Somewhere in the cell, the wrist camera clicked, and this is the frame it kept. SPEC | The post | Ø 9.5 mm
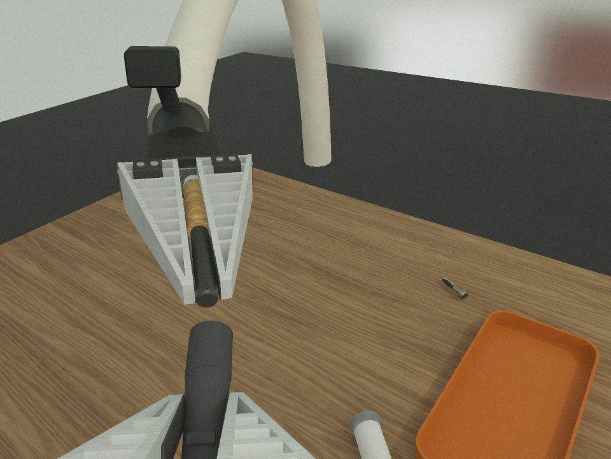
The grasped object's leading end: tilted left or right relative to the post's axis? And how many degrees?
Right, 9 degrees
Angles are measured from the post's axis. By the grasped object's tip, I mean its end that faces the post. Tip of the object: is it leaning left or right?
Right.
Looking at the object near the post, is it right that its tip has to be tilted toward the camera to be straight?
No
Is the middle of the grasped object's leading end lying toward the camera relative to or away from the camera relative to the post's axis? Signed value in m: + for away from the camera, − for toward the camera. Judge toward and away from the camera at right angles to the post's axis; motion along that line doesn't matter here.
-0.0001
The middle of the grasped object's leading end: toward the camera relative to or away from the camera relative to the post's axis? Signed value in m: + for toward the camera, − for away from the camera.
0.0001
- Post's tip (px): (207, 300)
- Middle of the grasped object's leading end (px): (211, 333)
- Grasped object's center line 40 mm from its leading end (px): (204, 432)
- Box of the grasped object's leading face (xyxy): [189, 320, 232, 346]
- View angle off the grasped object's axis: 52 degrees
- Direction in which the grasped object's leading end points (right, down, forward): [-0.08, -0.65, 0.76]
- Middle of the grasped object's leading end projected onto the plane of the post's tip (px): (207, 300)
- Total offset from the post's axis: 0.0001 m
